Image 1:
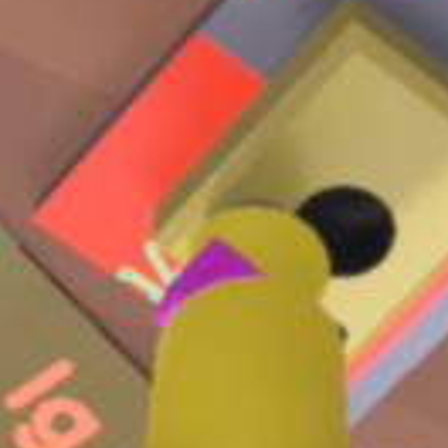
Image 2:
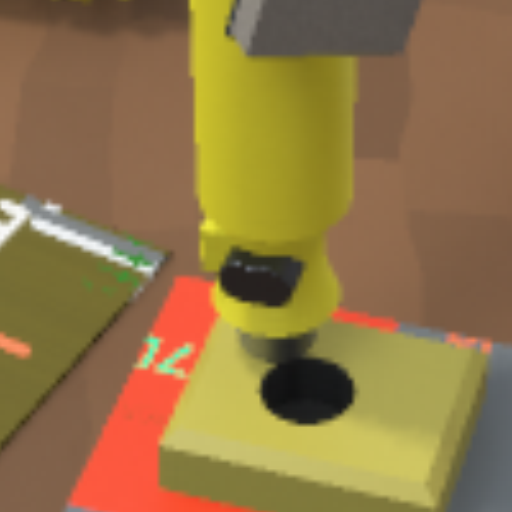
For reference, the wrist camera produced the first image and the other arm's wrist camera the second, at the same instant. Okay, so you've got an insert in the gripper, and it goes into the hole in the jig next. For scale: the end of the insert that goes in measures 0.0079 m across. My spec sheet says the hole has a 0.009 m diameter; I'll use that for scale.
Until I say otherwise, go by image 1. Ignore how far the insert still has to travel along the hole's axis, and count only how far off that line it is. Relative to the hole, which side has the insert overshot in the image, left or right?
Left

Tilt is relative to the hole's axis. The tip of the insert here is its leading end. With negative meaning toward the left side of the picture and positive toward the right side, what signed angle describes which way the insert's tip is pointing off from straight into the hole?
+2°

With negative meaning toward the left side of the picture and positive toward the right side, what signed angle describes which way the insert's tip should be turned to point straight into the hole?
-2°

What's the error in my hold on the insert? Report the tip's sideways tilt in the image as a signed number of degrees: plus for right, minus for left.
2°
